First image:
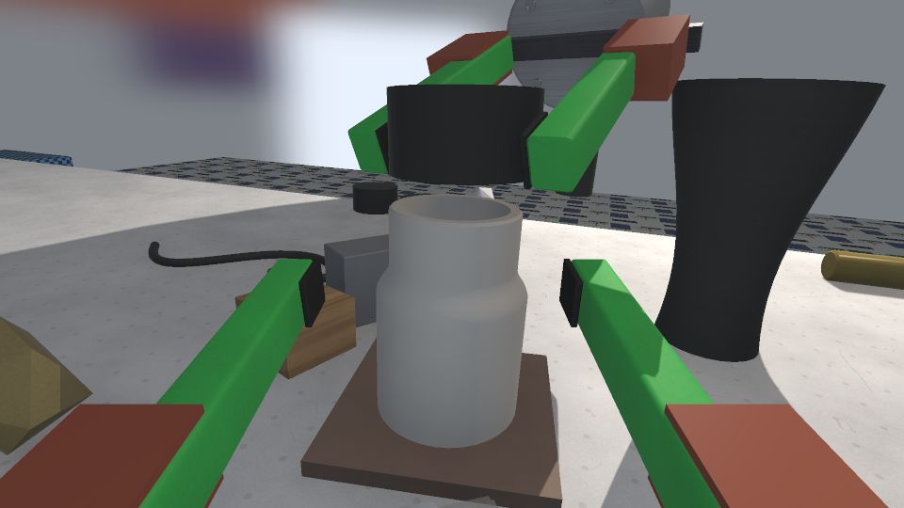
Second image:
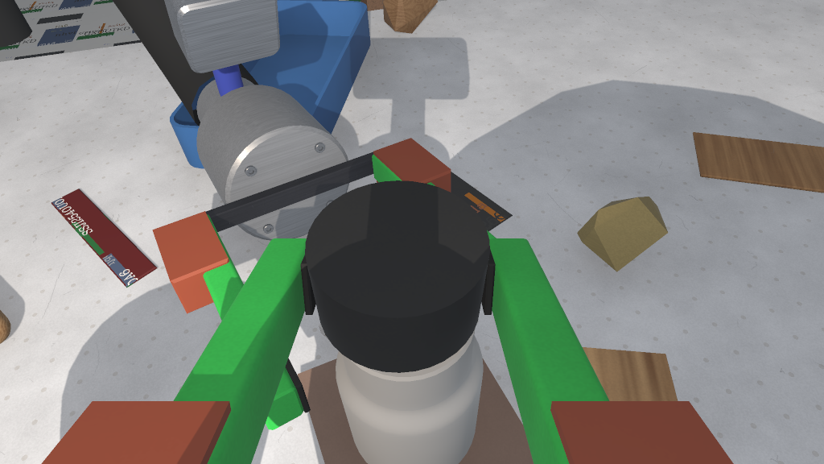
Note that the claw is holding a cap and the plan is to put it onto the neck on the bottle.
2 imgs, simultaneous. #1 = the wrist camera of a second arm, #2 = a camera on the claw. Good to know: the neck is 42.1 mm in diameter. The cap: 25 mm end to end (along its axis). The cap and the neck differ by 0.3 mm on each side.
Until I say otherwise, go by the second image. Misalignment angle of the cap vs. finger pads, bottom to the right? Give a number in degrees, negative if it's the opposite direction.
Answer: 0.0
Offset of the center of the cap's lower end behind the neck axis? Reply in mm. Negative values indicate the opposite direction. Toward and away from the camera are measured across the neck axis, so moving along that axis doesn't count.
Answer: -1.5
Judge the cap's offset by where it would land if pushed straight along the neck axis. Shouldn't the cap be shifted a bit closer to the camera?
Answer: No
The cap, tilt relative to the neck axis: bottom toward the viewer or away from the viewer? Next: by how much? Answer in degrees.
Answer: 0.2° away
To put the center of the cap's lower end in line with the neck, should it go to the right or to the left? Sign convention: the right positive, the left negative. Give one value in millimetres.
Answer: 1.4
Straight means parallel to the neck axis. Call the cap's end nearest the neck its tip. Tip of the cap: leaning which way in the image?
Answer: Left
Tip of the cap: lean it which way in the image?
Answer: Right
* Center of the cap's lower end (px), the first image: (463, 174)
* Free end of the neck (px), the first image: (455, 206)
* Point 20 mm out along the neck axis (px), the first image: (458, 141)
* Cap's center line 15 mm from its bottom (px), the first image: (464, 123)
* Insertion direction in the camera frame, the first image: [-0.04, 0.95, 0.32]
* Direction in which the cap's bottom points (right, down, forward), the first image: [-0.01, 0.95, 0.30]
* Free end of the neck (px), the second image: (405, 315)
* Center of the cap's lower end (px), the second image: (399, 299)
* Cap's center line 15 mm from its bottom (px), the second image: (398, 265)
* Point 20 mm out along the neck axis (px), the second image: (402, 273)
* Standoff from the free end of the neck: 10.3 mm
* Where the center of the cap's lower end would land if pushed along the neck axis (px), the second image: (401, 320)
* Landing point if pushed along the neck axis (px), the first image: (462, 206)
